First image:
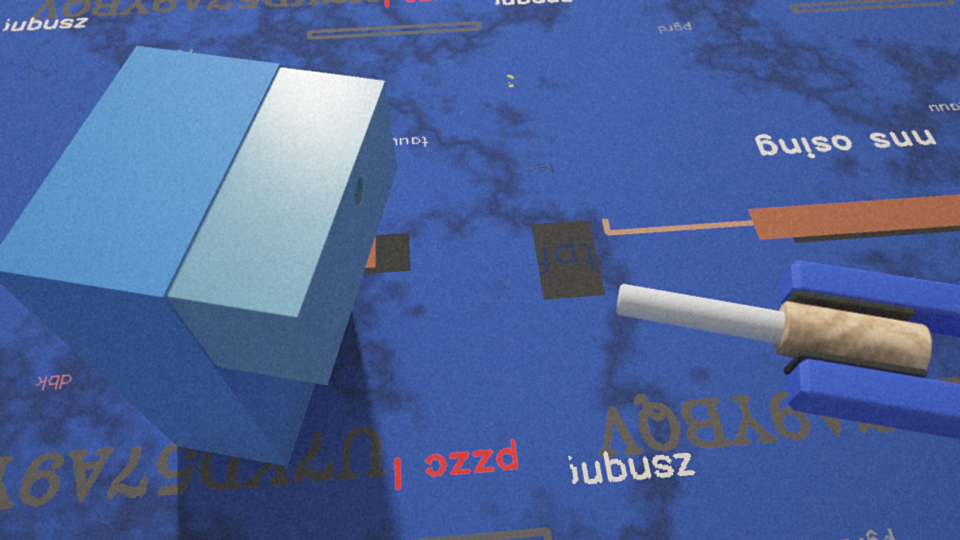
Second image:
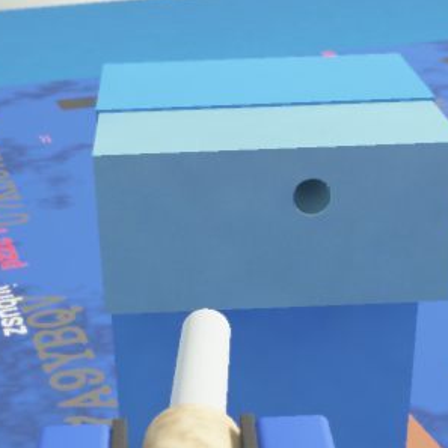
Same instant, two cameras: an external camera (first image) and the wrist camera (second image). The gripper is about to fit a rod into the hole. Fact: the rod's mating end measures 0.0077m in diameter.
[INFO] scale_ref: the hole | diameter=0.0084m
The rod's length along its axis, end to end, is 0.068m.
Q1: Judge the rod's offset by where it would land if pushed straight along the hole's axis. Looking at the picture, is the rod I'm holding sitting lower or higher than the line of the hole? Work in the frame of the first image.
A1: lower
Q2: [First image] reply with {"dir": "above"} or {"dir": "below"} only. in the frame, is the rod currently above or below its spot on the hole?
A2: {"dir": "below"}
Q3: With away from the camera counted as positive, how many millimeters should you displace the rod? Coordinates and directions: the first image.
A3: 20.5 mm
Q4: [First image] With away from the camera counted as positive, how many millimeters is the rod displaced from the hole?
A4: -20.5 mm
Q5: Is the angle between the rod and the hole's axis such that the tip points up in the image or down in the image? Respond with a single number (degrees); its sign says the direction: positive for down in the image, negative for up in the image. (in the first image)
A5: -1
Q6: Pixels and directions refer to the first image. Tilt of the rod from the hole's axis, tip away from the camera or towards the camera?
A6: away
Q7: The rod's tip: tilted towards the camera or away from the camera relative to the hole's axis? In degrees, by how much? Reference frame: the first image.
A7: away, 6°
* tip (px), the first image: [617, 298]
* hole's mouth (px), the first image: [359, 191]
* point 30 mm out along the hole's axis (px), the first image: [462, 206]
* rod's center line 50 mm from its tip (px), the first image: [833, 337]
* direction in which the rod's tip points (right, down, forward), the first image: [-0.96, -0.17, 0.20]
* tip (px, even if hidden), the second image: [206, 329]
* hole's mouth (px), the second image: [312, 197]
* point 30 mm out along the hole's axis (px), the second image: [331, 250]
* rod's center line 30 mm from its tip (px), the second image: [196, 415]
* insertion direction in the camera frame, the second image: [-0.03, -0.50, 0.87]
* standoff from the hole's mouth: 74.3 mm
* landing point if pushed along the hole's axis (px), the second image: [192, 175]
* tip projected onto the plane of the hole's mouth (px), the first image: [328, 255]
